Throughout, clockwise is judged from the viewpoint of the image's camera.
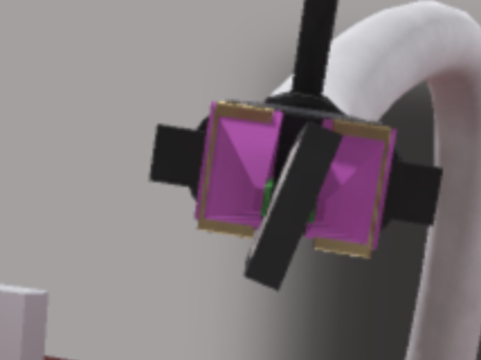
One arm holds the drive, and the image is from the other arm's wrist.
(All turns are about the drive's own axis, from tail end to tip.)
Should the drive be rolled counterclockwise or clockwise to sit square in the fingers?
counterclockwise
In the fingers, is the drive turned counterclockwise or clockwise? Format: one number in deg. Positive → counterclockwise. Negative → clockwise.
-14
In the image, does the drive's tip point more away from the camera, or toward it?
toward
